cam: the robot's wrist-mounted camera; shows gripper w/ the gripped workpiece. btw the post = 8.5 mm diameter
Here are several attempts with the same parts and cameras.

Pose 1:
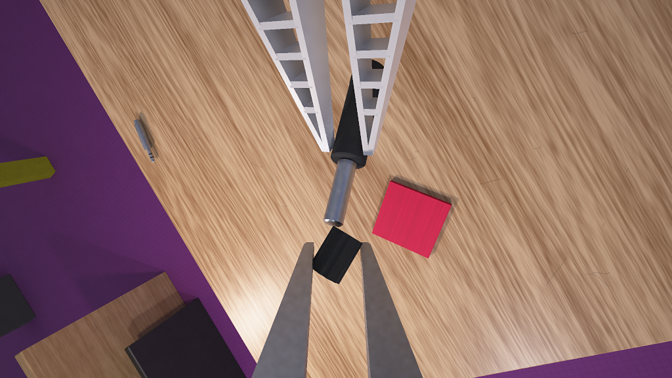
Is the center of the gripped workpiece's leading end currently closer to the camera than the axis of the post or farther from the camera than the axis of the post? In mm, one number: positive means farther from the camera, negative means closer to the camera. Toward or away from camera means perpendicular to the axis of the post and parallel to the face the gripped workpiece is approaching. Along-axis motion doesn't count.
0
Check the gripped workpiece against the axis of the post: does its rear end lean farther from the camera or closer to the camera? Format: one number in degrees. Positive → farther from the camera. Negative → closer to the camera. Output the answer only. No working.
11
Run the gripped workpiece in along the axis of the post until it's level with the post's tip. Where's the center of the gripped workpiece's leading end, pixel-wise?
[349, 228]
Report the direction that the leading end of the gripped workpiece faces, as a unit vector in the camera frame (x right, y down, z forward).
[0.52, -0.85, 0.11]

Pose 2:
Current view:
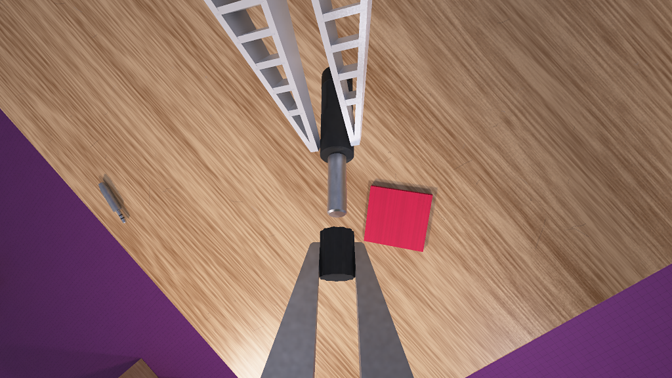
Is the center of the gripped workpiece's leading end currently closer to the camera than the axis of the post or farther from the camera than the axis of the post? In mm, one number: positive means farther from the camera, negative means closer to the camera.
0
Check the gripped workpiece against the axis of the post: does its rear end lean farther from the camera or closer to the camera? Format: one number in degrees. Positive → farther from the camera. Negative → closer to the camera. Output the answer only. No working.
0
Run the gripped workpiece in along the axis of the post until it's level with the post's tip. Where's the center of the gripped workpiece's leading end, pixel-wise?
[337, 214]
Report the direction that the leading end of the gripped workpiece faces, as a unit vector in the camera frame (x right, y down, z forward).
[0.00, -0.90, 0.44]

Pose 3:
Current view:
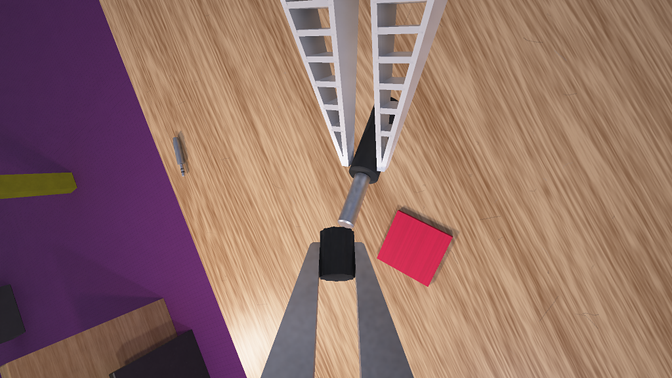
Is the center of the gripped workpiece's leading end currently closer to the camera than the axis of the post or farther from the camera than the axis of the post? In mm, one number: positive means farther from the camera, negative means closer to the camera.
-20
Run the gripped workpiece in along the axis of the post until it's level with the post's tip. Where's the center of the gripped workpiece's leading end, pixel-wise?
[345, 208]
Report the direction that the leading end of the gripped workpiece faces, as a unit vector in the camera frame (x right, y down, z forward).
[0.00, -0.90, 0.44]

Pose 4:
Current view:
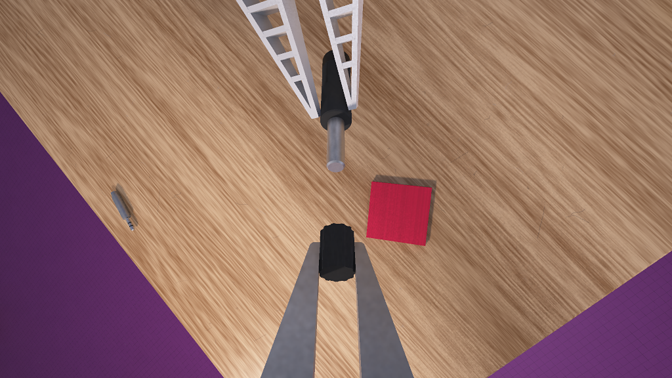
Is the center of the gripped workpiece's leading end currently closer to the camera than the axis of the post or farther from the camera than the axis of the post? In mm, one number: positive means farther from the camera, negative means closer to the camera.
7
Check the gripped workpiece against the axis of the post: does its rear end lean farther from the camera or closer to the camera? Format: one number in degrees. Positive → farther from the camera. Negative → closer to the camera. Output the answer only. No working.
-5
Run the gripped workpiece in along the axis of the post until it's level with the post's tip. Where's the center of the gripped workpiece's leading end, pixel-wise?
[337, 176]
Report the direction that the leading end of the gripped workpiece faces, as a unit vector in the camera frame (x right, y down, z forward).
[0.00, -0.77, 0.64]

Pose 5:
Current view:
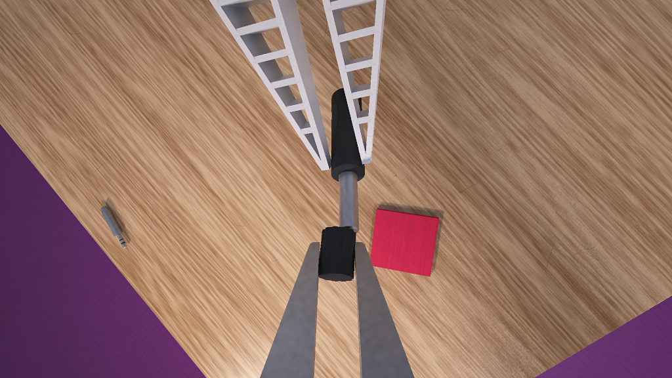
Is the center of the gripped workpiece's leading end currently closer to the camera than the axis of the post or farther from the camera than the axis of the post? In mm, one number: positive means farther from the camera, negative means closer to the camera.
-2
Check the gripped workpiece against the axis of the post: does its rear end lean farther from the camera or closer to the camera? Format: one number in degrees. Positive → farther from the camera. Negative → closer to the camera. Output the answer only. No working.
4
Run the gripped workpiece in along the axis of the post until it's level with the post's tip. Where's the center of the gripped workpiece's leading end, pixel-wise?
[339, 230]
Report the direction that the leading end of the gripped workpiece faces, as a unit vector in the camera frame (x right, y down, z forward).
[0.07, -0.89, 0.45]

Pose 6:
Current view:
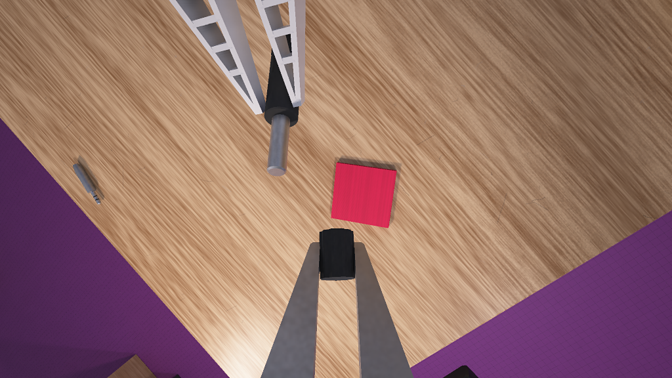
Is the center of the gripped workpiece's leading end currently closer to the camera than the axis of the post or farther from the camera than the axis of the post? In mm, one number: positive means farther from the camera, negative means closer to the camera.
3
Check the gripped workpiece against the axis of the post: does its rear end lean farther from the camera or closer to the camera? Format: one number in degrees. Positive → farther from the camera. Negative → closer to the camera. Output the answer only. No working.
5
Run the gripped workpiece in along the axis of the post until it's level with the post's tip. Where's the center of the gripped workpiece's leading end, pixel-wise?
[336, 178]
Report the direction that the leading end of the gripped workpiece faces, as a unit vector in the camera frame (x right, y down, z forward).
[-0.03, -0.94, 0.35]

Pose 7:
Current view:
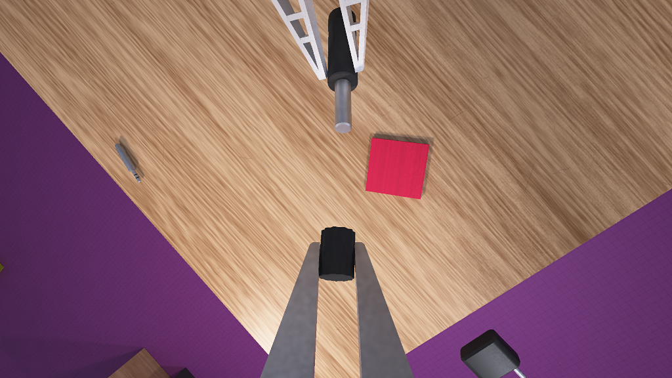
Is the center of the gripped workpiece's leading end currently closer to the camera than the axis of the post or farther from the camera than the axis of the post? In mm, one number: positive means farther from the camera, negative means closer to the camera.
0
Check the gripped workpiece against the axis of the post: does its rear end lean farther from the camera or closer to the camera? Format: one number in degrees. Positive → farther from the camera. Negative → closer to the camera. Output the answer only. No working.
0
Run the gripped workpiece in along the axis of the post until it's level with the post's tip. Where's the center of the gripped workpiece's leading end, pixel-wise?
[338, 129]
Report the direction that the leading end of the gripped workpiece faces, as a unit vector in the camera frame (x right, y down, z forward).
[0.05, -0.90, 0.44]

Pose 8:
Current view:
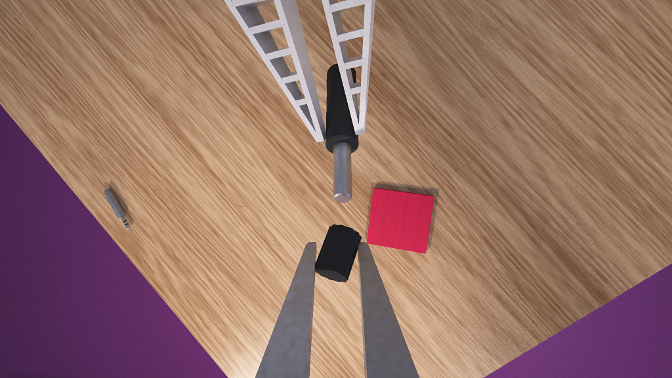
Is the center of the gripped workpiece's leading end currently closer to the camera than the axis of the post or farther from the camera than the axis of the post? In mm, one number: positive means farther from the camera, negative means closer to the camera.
1
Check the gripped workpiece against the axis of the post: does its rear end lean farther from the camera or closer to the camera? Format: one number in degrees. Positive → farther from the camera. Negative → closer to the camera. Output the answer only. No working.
-1
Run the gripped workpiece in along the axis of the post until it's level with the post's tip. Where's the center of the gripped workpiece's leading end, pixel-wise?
[344, 200]
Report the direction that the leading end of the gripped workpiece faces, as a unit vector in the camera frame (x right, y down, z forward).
[0.32, -0.82, 0.48]
